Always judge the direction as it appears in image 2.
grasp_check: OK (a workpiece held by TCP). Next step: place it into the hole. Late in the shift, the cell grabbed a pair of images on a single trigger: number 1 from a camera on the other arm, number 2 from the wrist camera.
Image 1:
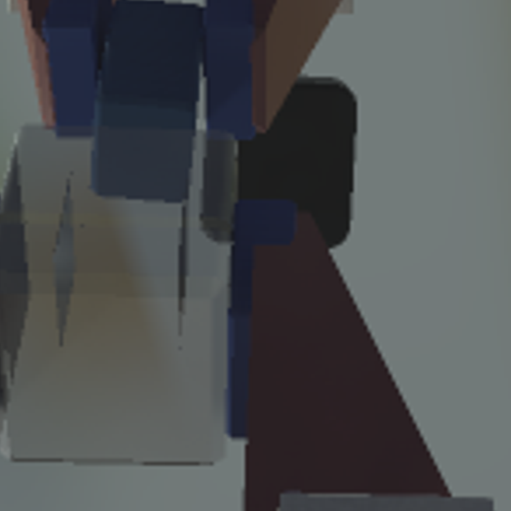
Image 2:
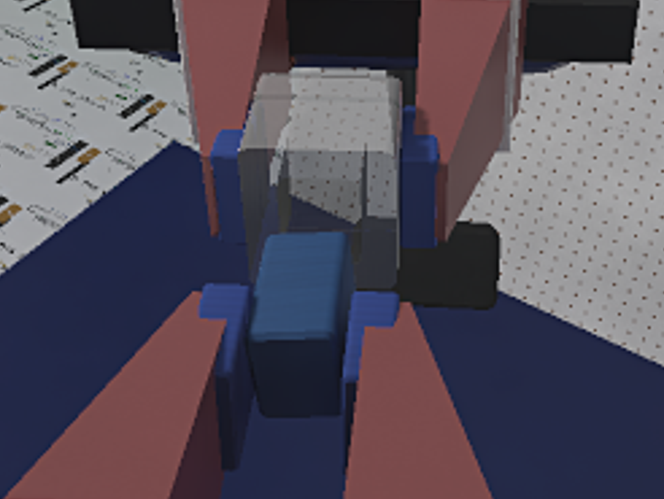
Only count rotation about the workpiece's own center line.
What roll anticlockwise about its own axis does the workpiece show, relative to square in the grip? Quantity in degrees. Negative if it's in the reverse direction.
7
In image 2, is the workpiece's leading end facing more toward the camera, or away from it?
Away
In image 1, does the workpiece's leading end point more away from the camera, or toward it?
Toward
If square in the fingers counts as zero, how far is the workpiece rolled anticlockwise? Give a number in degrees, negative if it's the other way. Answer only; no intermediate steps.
7
